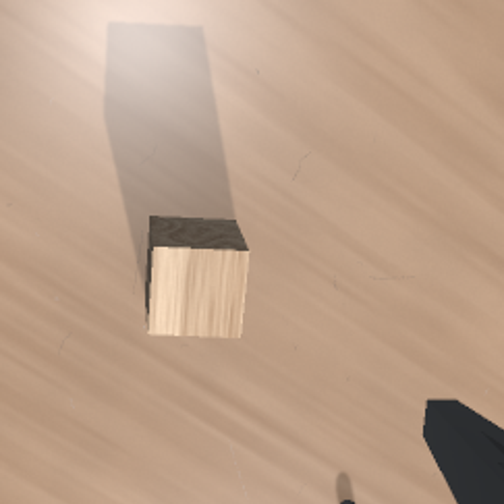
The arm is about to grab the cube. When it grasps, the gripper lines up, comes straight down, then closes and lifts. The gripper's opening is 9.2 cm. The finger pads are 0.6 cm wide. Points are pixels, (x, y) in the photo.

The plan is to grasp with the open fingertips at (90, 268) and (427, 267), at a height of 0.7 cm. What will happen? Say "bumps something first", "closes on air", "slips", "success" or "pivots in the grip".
success
